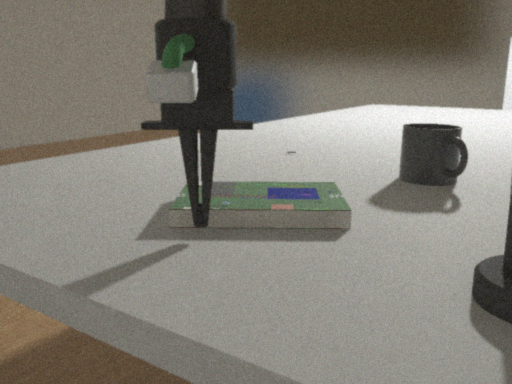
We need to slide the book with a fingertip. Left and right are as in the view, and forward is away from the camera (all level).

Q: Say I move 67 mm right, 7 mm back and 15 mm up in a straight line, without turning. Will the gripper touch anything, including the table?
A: No
